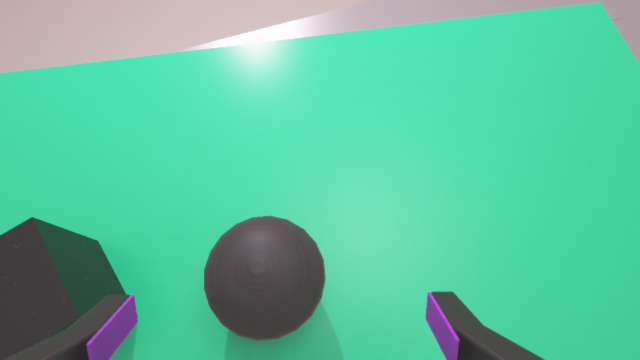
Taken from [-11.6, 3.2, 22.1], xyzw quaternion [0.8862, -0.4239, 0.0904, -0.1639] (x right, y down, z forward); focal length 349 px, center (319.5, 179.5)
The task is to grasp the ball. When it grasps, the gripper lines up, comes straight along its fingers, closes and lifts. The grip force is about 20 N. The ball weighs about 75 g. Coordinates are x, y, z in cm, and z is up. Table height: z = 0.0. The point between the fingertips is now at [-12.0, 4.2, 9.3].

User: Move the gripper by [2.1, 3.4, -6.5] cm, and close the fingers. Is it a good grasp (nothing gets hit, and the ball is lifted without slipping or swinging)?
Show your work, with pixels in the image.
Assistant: Open fingertips: [180, 239] and [359, 238]
Their height above the table: 2.8 cm
Way in: clear.
The fingers overlap it by 4.3 cm from their tips.
Width at the pads: 5.7 cm
Once gripped, the pads press on it about 20° from head-on.
Weight: about 75 g
Center of mass: [266, 275]
The pads can hold that.
Answer: Yes.

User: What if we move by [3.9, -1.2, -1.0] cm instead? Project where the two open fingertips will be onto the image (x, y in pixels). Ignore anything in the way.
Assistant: [246, 247] and [496, 245]

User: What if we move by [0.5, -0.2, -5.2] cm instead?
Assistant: [198, 306] and [402, 304]

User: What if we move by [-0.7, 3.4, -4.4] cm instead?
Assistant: [119, 275] and [330, 273]

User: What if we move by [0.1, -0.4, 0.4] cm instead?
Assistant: [142, 314] and [441, 311]
